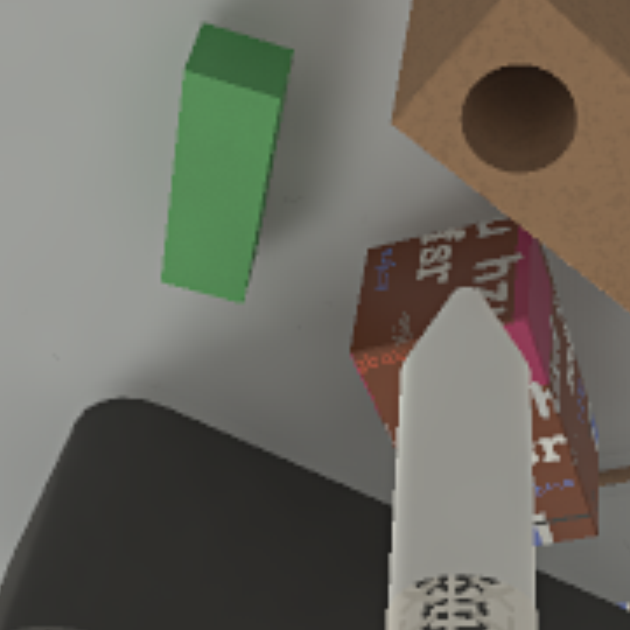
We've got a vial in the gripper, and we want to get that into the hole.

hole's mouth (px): [519, 120]
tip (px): [466, 298]
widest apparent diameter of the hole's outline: 116 px
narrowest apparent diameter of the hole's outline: 108 px
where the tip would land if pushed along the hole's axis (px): [483, 117]

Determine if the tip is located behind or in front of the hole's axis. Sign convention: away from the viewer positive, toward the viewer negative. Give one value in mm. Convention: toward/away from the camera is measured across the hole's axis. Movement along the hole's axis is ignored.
0

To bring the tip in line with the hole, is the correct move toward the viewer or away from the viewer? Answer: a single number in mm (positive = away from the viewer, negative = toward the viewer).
0

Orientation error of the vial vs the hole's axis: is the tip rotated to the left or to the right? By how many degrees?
left, 2.8°

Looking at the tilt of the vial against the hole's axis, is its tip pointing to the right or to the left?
left

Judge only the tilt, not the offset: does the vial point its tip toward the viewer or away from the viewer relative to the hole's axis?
toward

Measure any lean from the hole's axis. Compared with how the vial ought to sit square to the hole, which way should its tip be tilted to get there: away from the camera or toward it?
Away from the camera

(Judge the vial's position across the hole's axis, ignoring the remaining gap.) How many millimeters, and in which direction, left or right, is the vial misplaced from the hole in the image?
6 mm, left

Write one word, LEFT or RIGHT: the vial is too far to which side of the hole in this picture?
LEFT
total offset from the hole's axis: 6 mm
